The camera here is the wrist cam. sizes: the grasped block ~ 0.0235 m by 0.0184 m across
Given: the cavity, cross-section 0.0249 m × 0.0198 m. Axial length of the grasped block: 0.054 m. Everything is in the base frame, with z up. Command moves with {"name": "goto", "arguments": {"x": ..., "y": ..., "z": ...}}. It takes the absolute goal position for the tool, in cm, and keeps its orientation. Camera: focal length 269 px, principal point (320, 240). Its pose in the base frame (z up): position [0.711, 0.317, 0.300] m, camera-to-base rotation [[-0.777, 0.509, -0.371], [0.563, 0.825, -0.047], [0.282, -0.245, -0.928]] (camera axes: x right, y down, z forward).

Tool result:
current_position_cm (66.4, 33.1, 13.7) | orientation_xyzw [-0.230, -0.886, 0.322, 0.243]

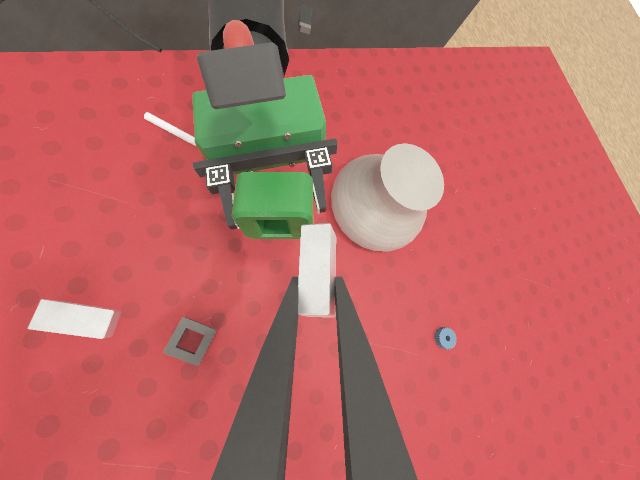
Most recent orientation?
[-0.230, -0.886, 0.322, 0.243]
